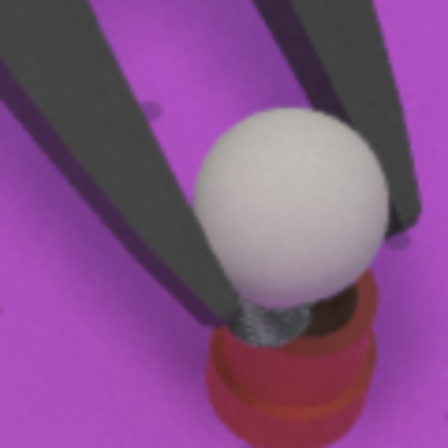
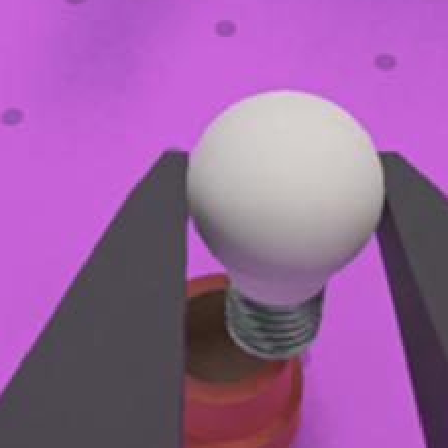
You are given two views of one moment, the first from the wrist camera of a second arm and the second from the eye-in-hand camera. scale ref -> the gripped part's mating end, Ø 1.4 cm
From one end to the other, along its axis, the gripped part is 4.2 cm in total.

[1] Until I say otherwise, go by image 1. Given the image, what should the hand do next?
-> Swing the gripped part's upper end 3 degrees left and 7 degrees farther from the camera, pivoting on its leading end. Shift the gripped part 5.5 mm right and 5.6 mm farther from the camera. Then guide it straight in.
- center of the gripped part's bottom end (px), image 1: (263, 304)
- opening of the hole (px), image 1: (305, 292)
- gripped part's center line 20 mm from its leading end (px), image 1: (281, 240)
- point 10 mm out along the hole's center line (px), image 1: (312, 253)
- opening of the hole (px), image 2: (220, 335)
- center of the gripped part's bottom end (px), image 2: (273, 321)
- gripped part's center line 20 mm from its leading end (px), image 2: (280, 236)
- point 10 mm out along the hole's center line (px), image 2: (218, 304)
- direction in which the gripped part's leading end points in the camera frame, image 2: [0.00, 0.67, 0.74]
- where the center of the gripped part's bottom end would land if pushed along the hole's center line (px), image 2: (273, 331)
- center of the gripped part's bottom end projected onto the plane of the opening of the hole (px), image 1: (261, 317)
